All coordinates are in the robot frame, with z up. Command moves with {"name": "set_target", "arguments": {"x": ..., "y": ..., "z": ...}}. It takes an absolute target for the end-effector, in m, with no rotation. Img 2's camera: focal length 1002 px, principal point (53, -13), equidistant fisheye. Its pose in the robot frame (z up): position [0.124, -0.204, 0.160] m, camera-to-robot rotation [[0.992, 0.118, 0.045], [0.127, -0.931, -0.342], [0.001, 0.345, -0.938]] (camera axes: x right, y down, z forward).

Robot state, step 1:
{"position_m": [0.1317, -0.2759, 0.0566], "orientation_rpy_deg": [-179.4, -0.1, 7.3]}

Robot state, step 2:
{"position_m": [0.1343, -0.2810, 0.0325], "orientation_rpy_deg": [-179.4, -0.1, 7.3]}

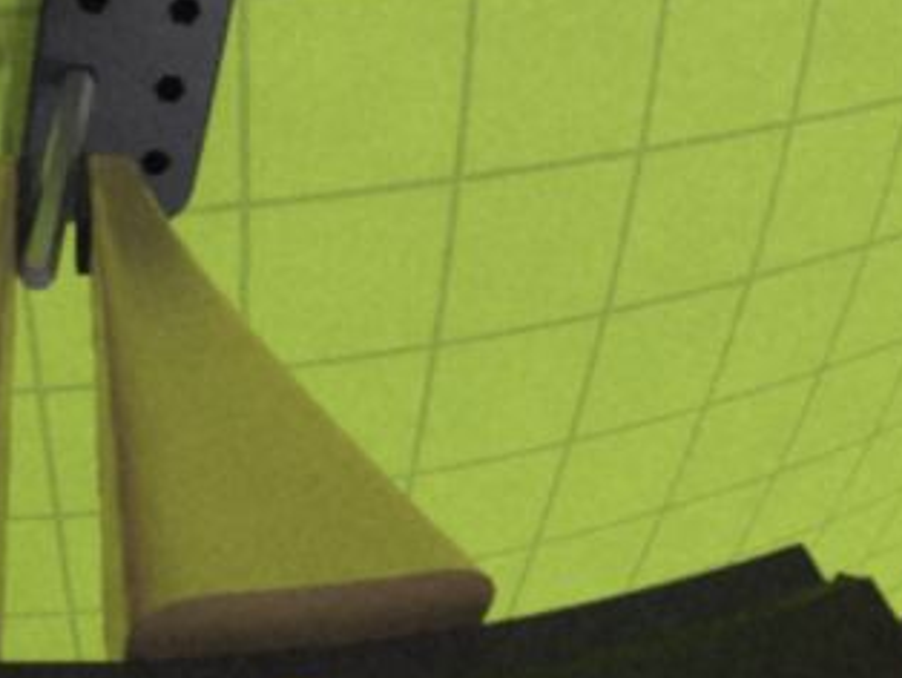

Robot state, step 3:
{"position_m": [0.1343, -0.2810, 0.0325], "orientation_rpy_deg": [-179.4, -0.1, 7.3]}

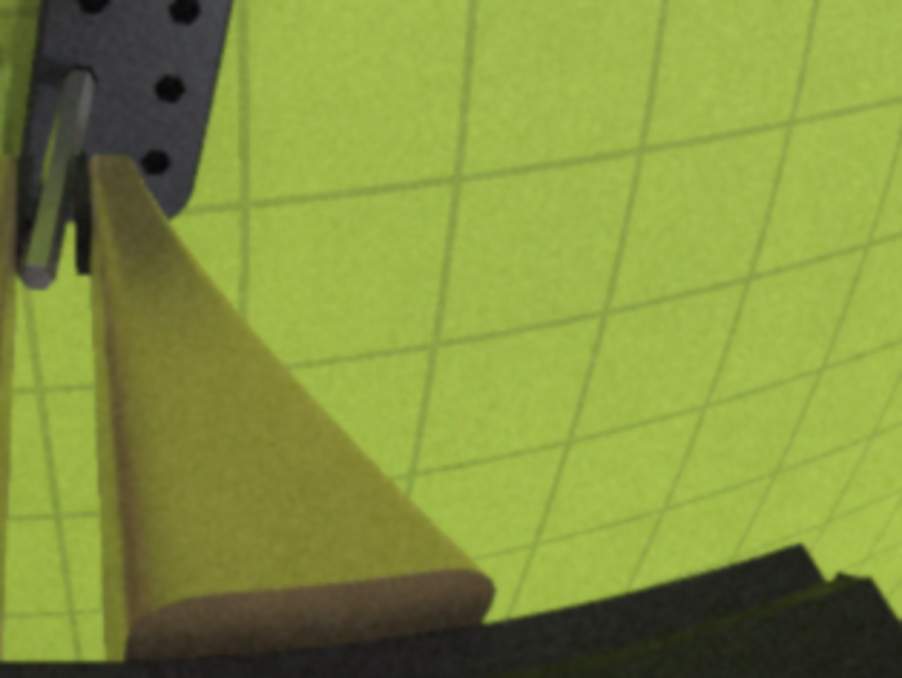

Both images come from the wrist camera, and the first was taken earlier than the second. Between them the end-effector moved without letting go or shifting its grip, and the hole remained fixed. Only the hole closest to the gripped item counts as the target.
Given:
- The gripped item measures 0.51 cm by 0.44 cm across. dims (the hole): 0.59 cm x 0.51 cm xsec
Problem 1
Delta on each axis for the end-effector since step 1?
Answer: [0.0026, -0.0051, -0.0241]
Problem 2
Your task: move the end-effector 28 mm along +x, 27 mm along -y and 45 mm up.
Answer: {"name": "set_target", "arguments": {"x": 0.1623, "y": -0.3080, "z": 0.0775}}
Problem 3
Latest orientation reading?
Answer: [-179.4, -0.1, 7.3]
